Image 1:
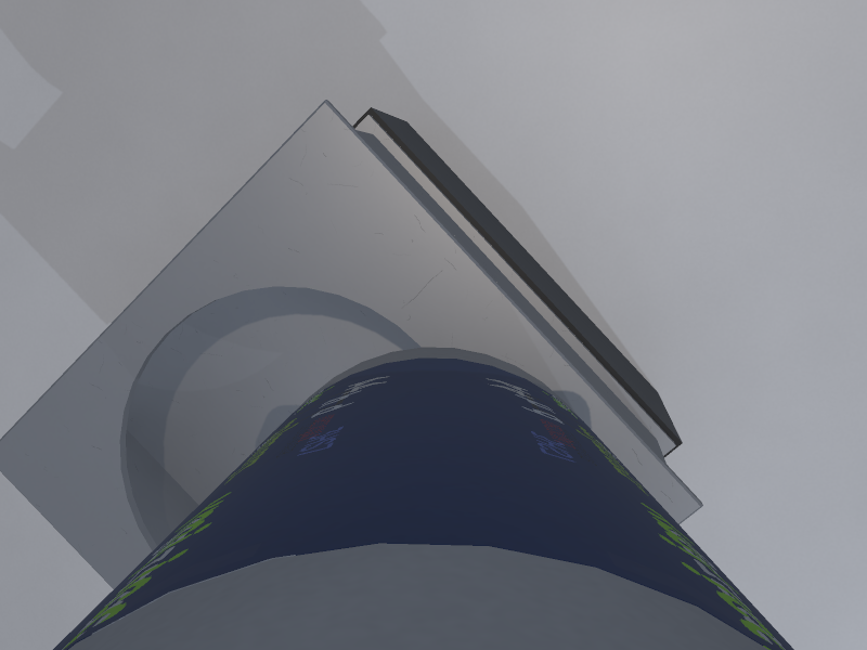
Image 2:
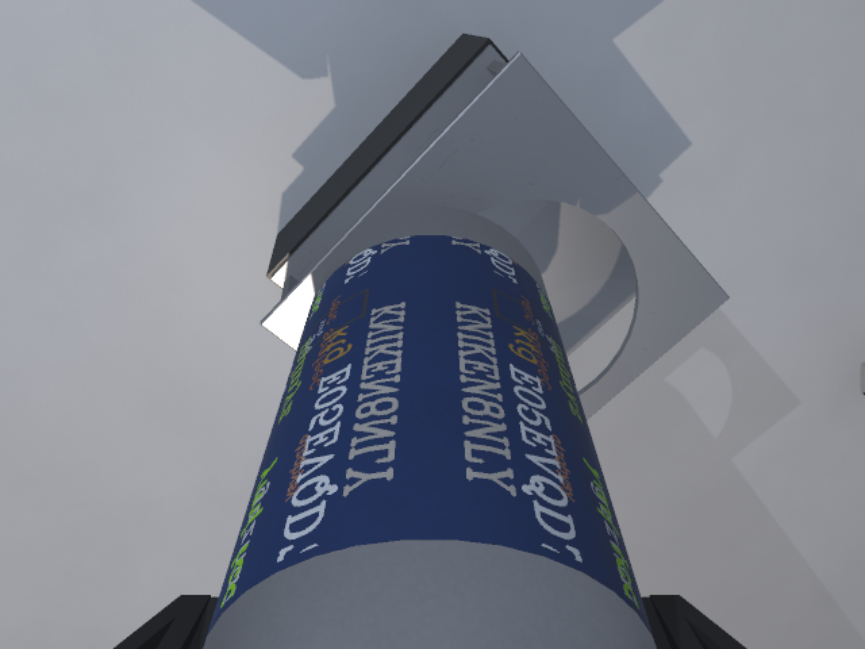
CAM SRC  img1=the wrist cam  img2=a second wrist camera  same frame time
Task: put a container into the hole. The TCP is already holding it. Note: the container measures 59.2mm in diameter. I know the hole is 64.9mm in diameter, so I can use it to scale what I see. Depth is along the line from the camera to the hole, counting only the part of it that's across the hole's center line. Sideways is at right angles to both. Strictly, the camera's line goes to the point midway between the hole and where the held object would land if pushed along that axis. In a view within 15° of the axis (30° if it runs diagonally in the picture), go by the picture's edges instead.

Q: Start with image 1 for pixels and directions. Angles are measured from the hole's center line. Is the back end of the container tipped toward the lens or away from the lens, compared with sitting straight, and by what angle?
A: Toward the lens, 9°

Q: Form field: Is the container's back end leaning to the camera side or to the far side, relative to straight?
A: The back end leans 9° to the camera side.

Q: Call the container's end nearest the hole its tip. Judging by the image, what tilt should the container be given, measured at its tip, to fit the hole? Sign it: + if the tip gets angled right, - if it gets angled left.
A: 4°

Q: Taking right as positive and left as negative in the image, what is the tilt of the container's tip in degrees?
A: -4°

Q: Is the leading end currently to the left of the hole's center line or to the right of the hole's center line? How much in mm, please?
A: 25.8 mm right
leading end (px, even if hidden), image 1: (434, 521)
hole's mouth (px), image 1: (291, 467)
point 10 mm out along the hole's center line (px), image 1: (273, 487)
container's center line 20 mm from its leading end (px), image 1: (433, 563)
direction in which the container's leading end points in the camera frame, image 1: [0.01, -0.07, 1.00]
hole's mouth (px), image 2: (524, 315)
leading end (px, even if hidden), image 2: (431, 311)
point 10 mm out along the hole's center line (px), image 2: (534, 331)
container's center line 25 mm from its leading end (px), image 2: (431, 367)
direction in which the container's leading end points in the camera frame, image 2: [0.00, -0.52, 0.85]
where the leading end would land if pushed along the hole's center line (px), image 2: (428, 302)
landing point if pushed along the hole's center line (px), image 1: (439, 508)

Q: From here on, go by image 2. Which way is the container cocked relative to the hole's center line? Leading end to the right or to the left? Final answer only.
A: right
